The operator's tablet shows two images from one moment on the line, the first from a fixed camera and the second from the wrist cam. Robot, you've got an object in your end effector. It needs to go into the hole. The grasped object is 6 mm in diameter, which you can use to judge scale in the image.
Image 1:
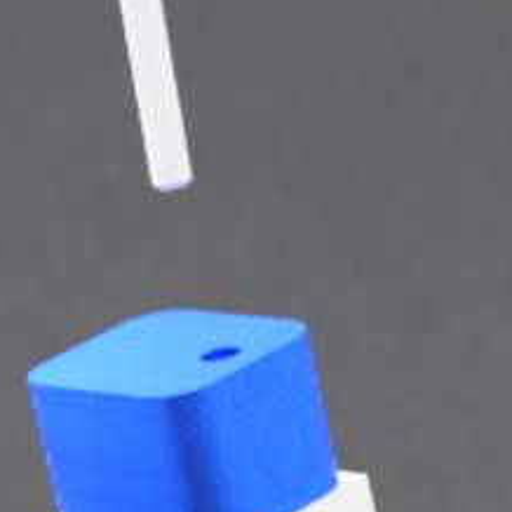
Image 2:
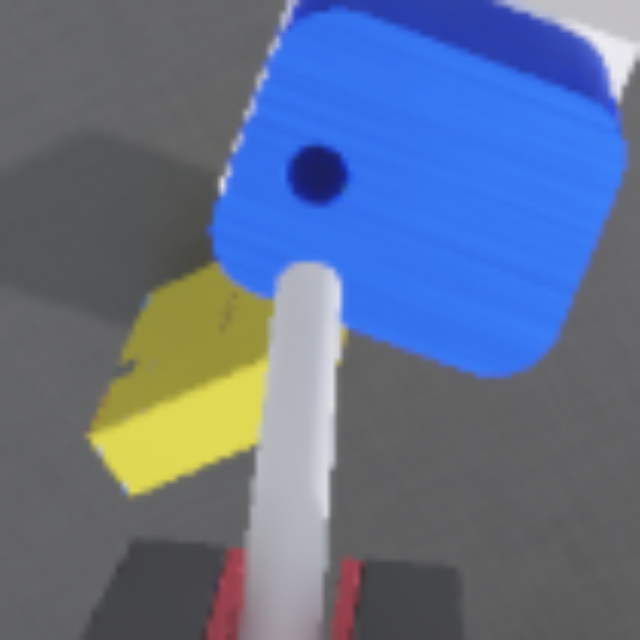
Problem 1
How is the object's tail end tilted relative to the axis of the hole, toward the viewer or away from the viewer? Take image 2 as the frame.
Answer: Away

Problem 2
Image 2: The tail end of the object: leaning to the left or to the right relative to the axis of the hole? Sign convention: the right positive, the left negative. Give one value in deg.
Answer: 6

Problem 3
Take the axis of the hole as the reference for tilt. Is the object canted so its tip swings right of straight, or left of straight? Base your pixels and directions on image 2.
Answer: Left

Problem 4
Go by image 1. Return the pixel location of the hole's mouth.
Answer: (220, 353)

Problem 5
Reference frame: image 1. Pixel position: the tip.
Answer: (173, 188)

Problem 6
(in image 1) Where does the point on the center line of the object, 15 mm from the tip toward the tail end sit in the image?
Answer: (157, 95)

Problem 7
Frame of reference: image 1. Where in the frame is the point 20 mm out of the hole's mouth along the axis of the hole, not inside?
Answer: (194, 235)

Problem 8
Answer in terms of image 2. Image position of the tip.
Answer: (309, 283)

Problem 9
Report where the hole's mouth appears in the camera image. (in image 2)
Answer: (316, 175)

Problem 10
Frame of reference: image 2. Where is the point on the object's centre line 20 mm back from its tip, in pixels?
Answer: (297, 420)

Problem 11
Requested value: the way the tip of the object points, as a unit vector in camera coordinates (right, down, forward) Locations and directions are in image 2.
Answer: [-0.03, -0.36, 0.93]

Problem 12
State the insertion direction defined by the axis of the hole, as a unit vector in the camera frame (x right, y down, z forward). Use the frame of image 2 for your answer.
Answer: [0.02, -0.17, 0.99]

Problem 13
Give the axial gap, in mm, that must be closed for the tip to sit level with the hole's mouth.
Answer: 28.0 mm

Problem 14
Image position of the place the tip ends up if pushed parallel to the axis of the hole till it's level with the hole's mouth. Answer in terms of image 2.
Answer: (335, 181)

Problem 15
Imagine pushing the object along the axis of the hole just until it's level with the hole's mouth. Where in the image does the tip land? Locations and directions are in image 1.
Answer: (210, 352)
